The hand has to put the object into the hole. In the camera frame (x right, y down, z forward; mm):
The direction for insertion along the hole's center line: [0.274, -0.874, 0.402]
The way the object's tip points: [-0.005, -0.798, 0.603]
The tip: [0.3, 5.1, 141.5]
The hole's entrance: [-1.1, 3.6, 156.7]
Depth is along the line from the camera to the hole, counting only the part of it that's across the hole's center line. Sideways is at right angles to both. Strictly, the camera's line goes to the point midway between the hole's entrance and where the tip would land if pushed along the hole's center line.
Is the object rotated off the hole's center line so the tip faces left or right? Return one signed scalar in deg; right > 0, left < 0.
-14.1

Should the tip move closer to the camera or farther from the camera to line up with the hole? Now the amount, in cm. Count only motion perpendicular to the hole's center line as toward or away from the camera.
1.36 cm farther

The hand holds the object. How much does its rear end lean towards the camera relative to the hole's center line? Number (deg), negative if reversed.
14.6

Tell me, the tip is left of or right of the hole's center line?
right
